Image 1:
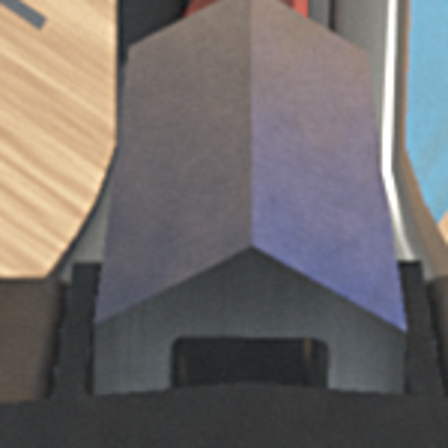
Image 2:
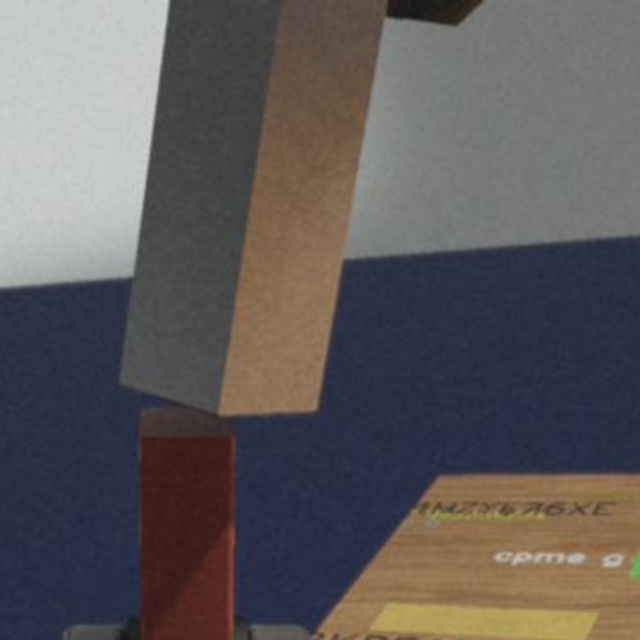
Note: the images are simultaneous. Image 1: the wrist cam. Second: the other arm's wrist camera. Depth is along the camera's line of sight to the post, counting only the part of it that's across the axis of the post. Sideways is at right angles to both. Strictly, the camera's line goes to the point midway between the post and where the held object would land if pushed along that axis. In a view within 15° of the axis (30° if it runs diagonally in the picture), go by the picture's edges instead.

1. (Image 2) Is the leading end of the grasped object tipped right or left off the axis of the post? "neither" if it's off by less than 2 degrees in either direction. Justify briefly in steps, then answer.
Leading end at [216, 384]
20 mm back along its center line: [261, 87]
If it were straight, that would be at [218, 84]
The difference has a component of 42.9 px right
At about 15.63 px/mm, that's 42.9 / 15.63 = 2.7 mm
Its rear end leans asin(2.7 / 20) = 8° that way, so its leading end points left
Answer: Left
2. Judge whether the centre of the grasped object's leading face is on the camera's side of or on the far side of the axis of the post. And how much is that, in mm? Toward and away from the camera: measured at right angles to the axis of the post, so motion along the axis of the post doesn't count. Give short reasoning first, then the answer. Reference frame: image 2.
Image 2: leading end at [216, 384], post at [186, 421]
Image 1: leading end at [246, 112], post at [216, 111]
Let g be the gap along the axis, d the offset away from image 2's camera, and s the offset to the right in image 2
s ≈ 2.1 mm
In image 2 it looks 2.5 mm out along the axis: 0.95 g + 0.31 d = 2.5
In image 1 it looks -0.6 mm out along the axis: 0.38 g - 0.87 d - 0.32 s = -0.6
Solving: g = 2.3 mm, d = 0.9 mm
Answer: Far side, 0.9 mm
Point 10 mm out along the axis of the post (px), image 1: [188, 177]
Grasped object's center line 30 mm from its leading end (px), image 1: [247, 356]
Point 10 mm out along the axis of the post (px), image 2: [186, 277]
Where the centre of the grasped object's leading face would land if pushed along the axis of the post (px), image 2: [216, 417]
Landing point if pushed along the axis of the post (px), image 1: [252, 97]
